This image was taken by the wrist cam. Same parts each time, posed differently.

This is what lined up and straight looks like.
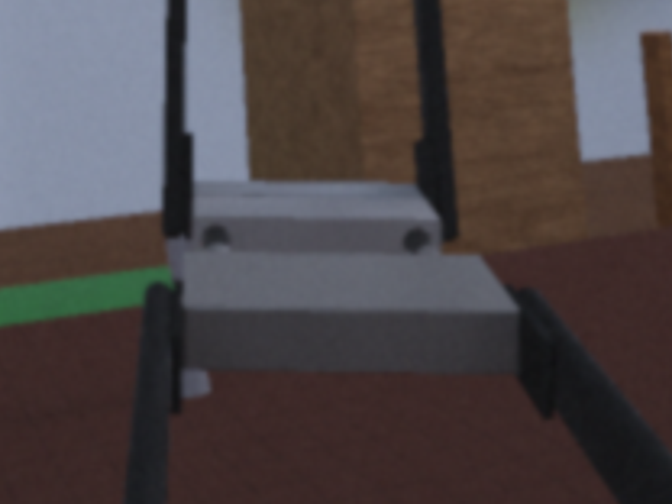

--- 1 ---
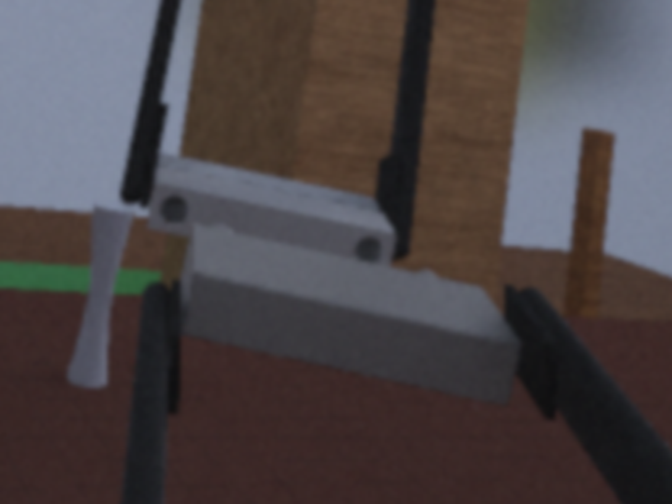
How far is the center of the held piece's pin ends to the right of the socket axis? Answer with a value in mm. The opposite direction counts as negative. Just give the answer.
+7.3

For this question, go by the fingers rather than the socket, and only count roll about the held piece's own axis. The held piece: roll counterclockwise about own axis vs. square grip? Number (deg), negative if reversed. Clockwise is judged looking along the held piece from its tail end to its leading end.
-11.7

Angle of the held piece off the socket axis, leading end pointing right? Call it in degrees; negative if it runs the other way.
+0.6

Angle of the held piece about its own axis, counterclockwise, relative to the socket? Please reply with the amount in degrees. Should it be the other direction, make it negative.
-0.2
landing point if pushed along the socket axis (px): (315, 241)

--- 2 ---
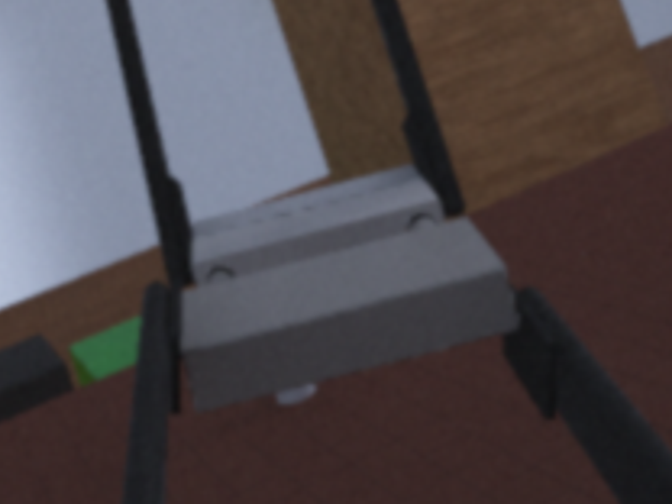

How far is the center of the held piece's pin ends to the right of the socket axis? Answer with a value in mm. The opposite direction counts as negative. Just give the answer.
0.0

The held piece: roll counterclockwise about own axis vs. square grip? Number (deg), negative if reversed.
+15.6

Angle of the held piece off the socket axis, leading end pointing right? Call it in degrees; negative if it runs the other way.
-0.1

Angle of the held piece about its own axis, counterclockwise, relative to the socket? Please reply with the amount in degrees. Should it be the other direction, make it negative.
0.0
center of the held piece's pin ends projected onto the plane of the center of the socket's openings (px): (321, 254)
